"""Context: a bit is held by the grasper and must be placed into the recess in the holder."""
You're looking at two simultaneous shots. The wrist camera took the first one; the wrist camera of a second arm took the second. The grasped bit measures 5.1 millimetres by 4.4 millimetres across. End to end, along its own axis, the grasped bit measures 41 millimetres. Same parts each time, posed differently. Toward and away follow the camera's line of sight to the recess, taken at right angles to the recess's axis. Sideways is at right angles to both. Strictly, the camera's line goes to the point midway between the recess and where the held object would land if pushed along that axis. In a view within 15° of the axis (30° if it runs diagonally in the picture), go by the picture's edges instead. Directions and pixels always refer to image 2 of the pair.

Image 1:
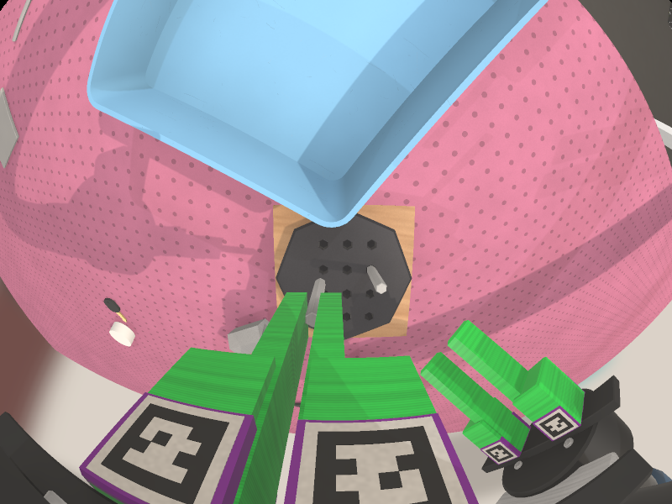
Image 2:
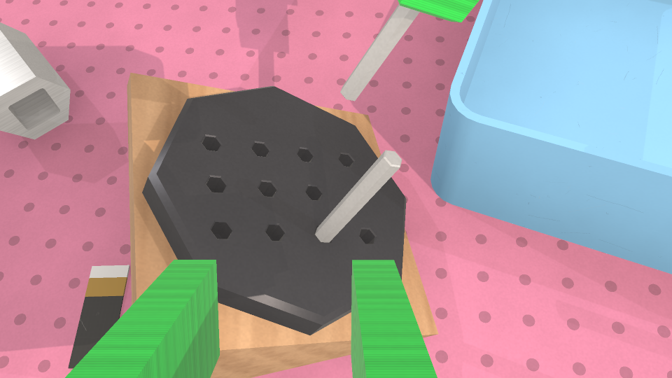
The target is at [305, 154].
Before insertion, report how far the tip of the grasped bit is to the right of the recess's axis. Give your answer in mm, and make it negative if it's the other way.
0

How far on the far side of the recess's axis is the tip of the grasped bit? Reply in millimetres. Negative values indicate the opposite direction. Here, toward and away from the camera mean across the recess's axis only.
0

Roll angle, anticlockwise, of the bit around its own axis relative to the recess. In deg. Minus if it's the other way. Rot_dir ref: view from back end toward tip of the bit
0

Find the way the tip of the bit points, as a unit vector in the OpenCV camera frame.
[-0.46, 0.54, 0.70]

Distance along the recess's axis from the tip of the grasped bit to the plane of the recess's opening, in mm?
26 mm

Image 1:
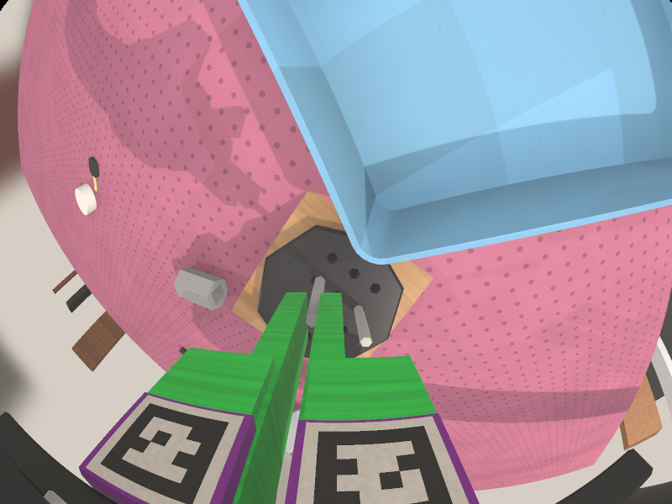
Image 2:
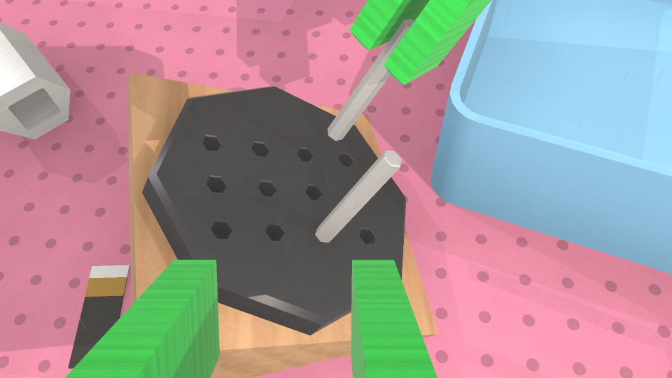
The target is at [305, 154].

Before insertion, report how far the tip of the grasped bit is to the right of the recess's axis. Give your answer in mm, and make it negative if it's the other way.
3

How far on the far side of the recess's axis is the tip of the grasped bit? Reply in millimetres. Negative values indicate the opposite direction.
2

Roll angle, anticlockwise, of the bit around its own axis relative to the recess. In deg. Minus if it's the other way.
21

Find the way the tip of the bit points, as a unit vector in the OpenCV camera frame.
[-0.44, 0.53, 0.73]

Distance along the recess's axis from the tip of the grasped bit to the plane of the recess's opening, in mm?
11 mm

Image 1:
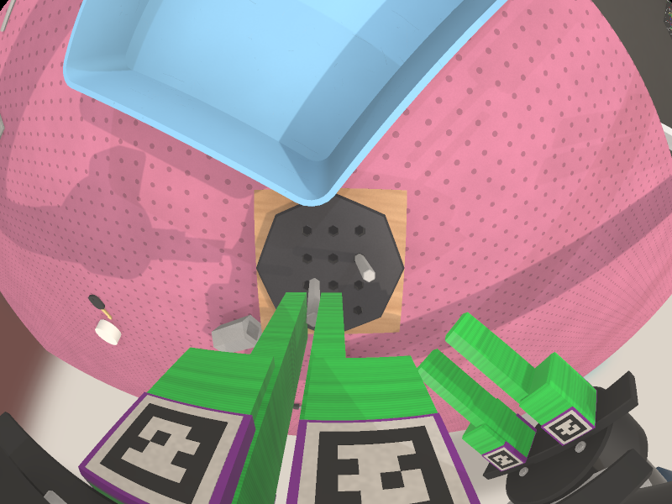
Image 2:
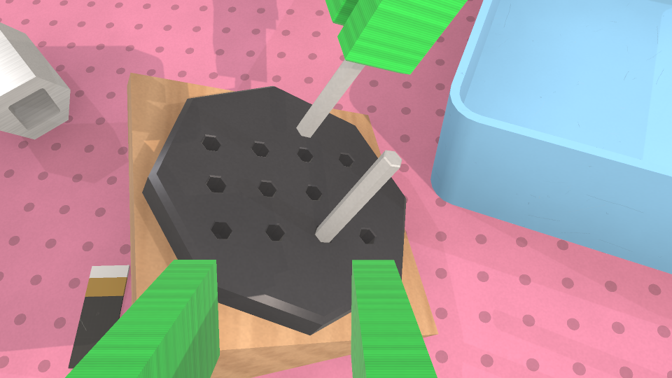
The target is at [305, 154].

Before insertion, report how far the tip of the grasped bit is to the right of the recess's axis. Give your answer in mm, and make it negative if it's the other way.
-4

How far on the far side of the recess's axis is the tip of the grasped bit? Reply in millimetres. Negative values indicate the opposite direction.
-9

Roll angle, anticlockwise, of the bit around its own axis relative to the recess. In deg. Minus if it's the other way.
-5

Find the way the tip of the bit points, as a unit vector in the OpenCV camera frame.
[-0.47, 0.50, 0.73]

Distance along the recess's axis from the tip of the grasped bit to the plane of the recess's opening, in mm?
15 mm

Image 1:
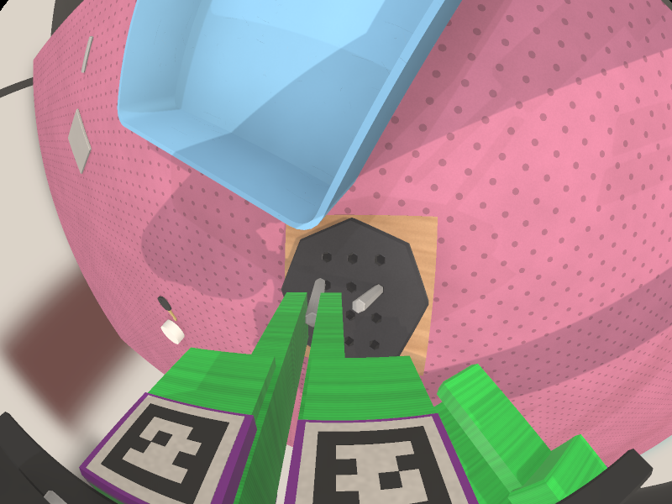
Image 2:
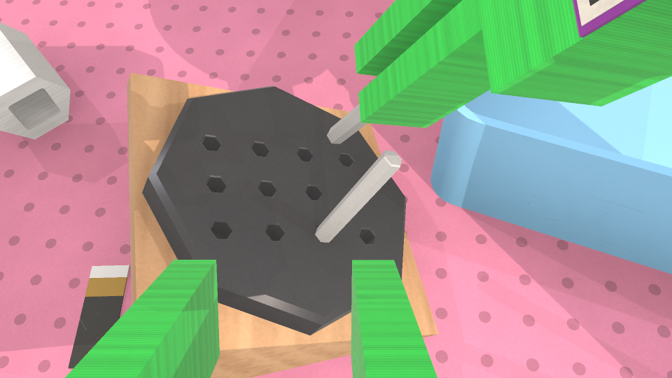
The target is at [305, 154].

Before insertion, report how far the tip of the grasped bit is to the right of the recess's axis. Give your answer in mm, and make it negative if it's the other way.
4

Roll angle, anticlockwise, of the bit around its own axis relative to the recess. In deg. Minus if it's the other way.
0

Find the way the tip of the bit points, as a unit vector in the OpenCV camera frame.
[-0.40, 0.23, 0.89]

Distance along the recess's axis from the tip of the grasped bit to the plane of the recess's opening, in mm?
12 mm

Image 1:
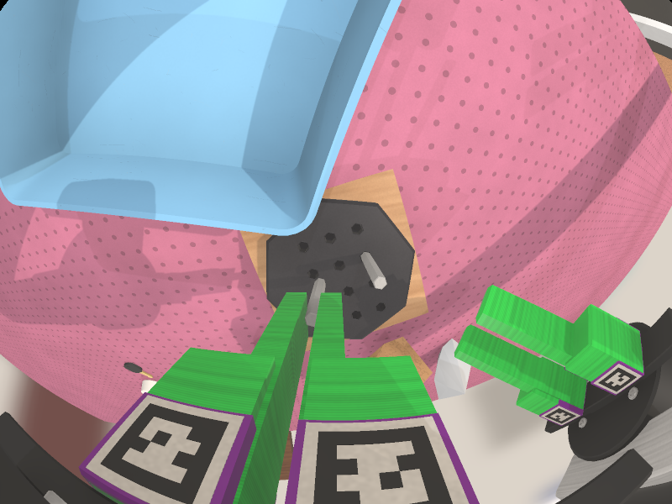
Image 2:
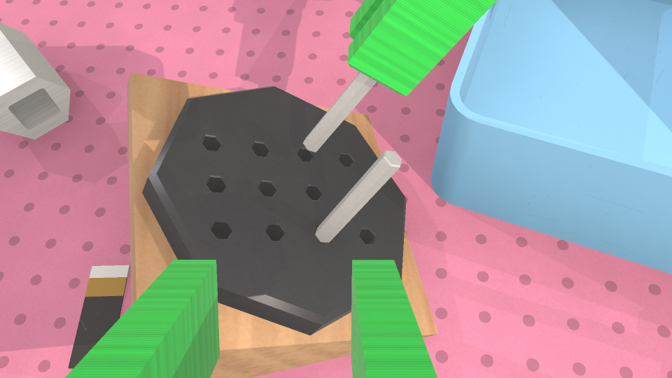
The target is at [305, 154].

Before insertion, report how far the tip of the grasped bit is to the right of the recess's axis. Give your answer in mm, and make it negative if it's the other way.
0

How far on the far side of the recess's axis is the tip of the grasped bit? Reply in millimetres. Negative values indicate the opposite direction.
-4

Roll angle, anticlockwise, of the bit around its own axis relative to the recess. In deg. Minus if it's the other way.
-4

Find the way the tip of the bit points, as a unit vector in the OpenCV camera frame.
[-0.53, 0.54, 0.65]

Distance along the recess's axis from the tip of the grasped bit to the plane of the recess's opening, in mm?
8 mm
